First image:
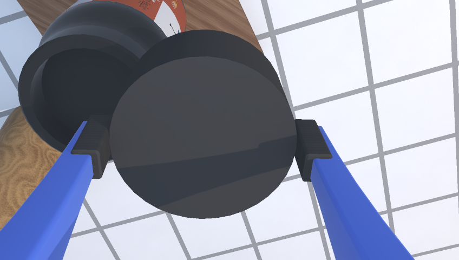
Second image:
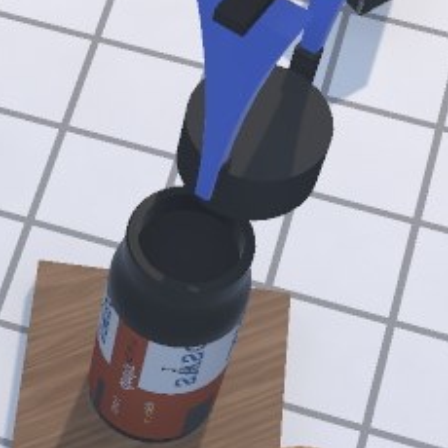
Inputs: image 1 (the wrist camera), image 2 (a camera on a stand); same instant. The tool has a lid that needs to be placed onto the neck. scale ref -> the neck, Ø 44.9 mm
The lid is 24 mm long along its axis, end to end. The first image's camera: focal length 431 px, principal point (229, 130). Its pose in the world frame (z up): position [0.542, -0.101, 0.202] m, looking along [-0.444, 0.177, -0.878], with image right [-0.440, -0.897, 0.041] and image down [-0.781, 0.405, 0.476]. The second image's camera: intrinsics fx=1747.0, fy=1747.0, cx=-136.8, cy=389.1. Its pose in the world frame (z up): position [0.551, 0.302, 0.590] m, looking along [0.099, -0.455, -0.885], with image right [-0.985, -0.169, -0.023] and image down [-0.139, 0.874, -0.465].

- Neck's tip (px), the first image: (89, 103)
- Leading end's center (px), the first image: (204, 107)
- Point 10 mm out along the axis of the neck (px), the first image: (81, 118)
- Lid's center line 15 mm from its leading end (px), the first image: (204, 129)
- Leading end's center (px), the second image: (247, 161)
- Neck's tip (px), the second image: (191, 237)
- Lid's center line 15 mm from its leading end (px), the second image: (254, 136)
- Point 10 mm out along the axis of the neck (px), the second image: (195, 221)
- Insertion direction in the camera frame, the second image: [0.02, 0.46, 0.89]
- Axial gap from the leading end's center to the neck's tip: 3 mm
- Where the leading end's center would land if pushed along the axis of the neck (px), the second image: (245, 166)
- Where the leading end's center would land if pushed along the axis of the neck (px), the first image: (204, 103)
